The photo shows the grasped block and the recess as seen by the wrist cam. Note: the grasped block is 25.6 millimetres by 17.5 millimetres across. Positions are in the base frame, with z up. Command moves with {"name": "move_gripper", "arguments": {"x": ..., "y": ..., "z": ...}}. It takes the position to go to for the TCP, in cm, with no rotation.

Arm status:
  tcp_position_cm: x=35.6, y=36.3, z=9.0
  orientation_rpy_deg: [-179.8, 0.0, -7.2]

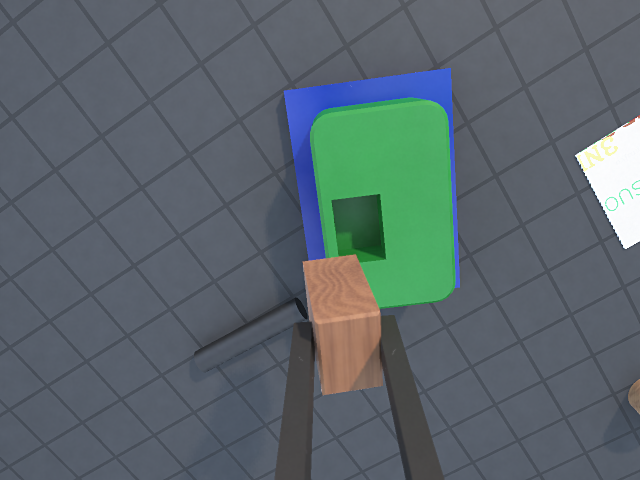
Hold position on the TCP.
{"name": "move_gripper", "arguments": {"x": 35.6, "y": 36.3, "z": 9.0}}
